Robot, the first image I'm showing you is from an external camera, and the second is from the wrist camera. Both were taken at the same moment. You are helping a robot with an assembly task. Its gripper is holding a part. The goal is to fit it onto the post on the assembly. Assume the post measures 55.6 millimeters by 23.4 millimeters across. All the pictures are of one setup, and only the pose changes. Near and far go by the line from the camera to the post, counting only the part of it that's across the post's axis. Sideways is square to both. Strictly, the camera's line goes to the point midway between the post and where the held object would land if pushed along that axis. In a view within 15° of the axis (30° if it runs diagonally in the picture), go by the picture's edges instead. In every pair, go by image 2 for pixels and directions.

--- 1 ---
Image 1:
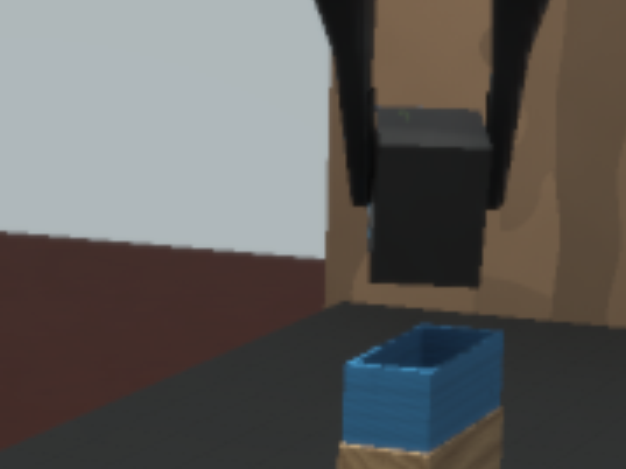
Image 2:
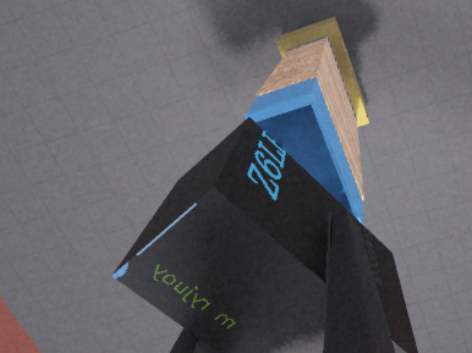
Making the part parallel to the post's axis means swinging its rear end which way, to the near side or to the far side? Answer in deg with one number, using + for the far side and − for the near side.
1

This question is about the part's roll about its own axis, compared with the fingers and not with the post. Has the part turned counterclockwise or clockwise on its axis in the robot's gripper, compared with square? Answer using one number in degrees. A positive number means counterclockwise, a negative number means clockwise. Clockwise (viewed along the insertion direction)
11

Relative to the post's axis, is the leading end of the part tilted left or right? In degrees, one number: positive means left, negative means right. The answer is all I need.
3

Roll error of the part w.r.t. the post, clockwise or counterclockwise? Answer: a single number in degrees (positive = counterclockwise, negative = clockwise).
23

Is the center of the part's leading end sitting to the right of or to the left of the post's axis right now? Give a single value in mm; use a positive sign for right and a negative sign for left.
-2.7
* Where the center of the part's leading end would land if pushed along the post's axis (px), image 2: (299, 177)

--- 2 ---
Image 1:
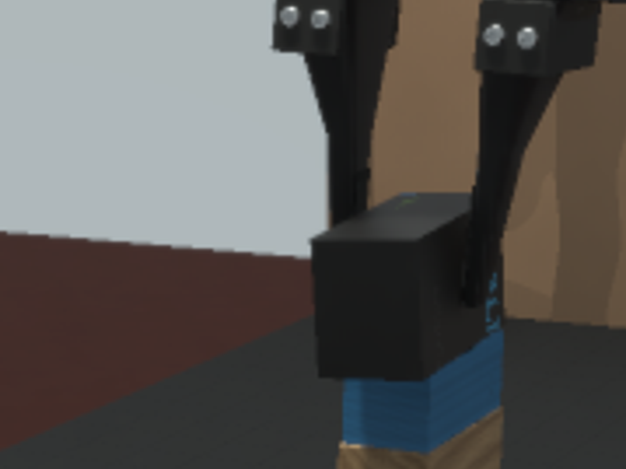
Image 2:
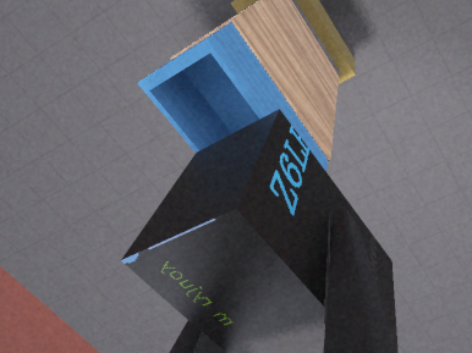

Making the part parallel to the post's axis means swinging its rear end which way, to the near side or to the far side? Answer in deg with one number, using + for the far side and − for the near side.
-5

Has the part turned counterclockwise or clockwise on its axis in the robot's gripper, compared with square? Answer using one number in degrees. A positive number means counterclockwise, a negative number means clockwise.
0

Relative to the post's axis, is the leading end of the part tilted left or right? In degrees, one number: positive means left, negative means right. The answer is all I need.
-1

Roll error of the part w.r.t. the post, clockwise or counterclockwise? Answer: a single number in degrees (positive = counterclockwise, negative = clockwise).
0

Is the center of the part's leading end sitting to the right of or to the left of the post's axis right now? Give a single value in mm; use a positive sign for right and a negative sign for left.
23.2
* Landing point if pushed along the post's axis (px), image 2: (302, 199)
